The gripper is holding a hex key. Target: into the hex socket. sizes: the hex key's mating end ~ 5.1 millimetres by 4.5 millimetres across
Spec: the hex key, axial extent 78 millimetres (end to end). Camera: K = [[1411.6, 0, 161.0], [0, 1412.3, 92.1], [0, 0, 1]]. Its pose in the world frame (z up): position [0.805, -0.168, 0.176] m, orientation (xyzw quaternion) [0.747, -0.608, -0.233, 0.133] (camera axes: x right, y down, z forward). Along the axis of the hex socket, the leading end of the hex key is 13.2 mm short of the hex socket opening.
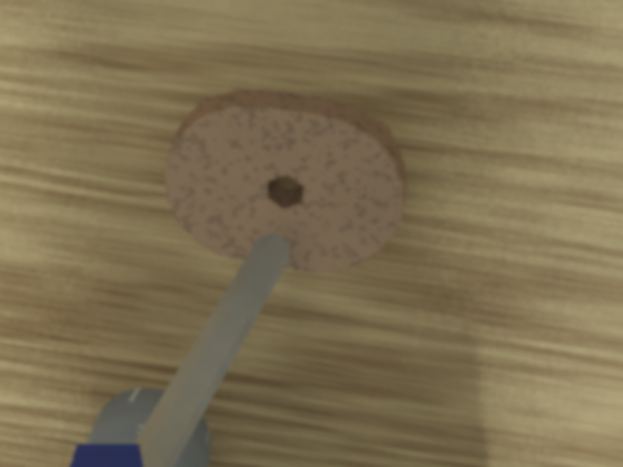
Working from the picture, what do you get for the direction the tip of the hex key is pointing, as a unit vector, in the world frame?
[0.02, -0.20, -0.98]
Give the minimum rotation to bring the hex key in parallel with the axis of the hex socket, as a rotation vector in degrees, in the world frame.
[11, 1, 0]
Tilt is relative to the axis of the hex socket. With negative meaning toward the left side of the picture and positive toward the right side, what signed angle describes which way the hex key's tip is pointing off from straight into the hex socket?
+11°
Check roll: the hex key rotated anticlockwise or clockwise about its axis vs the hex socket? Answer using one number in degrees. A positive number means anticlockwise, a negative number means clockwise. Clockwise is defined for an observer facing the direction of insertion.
+3
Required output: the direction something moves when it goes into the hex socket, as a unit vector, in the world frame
[0.00, 0.00, -1.00]
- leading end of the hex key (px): (274, 247)
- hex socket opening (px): (285, 193)
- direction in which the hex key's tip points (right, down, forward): [0.38, -0.45, 0.81]
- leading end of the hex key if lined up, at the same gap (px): (274, 246)
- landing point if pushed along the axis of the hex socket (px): (285, 193)
